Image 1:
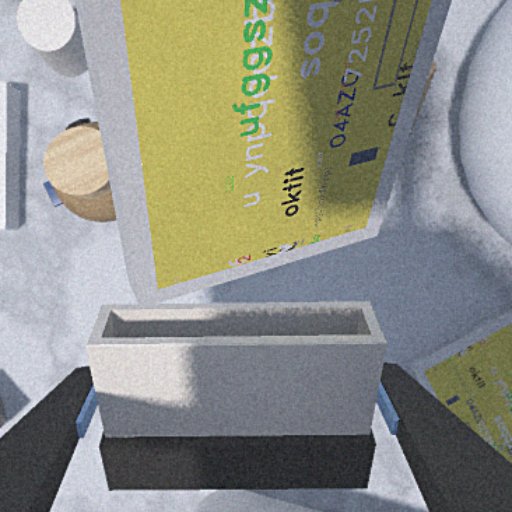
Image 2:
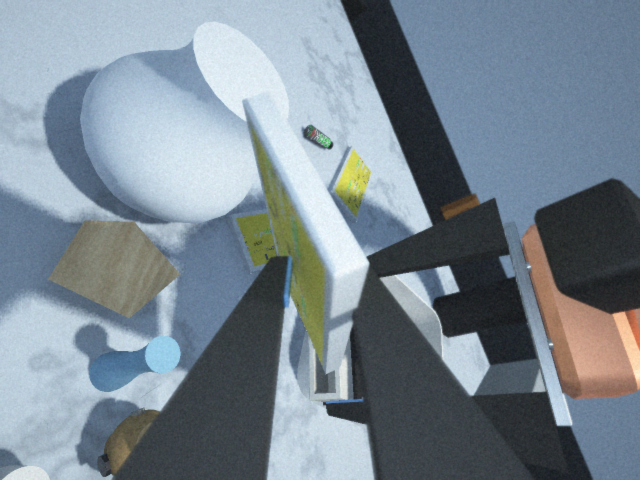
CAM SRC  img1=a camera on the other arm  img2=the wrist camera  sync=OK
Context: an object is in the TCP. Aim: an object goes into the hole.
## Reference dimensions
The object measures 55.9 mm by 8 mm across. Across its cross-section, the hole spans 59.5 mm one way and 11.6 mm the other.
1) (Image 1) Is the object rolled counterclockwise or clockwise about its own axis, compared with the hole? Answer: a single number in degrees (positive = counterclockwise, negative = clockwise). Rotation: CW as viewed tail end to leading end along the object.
+23.8
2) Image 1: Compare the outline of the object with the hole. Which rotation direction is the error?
Counterclockwise
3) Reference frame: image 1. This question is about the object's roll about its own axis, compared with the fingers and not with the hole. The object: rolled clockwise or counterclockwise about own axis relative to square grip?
Counterclockwise
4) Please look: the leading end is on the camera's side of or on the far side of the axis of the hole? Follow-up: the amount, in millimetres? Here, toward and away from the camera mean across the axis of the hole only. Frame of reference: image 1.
3 mm to the far side
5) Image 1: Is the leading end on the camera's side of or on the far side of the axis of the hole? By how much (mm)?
3 mm to the far side
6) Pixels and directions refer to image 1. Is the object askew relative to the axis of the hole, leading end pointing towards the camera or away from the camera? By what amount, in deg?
17.3 deg away
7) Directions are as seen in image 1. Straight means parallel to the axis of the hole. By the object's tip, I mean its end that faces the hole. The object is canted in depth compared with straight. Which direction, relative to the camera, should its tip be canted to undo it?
Toward the camera
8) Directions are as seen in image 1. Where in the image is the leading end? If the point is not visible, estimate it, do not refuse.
(257, 261)
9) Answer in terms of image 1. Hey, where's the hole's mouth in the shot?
(235, 321)
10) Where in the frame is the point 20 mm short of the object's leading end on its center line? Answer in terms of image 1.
(264, 185)
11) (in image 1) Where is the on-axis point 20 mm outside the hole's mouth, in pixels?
(234, 241)
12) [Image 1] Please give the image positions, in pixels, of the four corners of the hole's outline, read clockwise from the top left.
(110, 309), (360, 306), (371, 334), (101, 338)
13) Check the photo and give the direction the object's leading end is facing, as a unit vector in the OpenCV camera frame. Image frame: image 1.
[-0.02, 0.61, 0.79]
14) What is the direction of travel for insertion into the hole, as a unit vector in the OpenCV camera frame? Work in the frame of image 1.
[0.02, 0.82, 0.58]
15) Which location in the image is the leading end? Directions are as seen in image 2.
(309, 320)
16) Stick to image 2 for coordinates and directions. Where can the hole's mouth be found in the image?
(323, 334)
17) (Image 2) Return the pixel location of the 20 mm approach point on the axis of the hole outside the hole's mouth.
(311, 327)
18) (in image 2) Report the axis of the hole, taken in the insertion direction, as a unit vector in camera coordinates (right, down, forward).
[0.30, 0.41, 0.86]
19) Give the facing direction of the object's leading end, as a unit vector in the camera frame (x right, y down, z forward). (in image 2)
[0.00, 0.47, 0.88]
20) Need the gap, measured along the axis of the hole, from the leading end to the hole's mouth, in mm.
14
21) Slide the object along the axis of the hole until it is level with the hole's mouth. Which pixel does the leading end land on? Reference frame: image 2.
(317, 326)
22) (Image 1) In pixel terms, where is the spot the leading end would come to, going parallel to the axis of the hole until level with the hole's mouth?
(257, 314)
